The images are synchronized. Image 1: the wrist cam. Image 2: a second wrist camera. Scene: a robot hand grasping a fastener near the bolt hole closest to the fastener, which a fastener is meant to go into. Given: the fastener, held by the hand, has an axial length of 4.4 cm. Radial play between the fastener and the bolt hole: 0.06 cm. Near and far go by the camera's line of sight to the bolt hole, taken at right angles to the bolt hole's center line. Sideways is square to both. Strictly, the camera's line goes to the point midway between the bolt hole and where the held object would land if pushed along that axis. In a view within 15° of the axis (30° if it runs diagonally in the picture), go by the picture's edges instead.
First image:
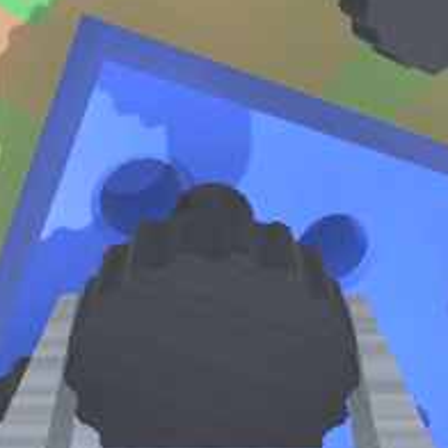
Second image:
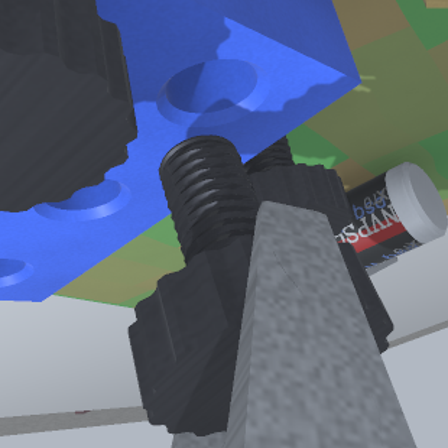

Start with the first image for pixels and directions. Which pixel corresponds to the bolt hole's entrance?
(145, 203)

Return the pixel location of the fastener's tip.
(212, 218)

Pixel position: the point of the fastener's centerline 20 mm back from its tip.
(212, 277)

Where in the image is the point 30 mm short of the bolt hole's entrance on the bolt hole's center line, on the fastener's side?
(179, 287)

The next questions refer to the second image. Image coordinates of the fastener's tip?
(198, 162)

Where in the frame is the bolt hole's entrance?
(214, 95)

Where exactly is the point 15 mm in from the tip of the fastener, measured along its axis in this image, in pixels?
(219, 222)

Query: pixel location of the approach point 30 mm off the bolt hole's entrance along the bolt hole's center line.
(249, 247)

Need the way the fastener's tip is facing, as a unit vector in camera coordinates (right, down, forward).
[-0.30, -0.71, 0.64]

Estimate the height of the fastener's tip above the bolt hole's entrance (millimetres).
7.6

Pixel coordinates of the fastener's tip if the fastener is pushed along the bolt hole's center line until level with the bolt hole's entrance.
(191, 129)

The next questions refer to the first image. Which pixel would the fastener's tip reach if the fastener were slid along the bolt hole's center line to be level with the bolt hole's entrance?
(202, 200)

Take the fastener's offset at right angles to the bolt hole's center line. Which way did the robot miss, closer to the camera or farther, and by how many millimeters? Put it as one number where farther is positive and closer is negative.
+5.1 mm

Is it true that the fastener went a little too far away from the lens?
Yes

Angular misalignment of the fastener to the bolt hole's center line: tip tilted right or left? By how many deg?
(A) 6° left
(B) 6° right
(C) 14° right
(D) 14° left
C

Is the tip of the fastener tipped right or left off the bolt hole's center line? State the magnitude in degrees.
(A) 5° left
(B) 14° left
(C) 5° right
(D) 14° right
D

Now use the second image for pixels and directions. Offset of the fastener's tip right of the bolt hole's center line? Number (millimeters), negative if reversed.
-5.6

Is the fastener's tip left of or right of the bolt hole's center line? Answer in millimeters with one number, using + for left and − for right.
+5.6
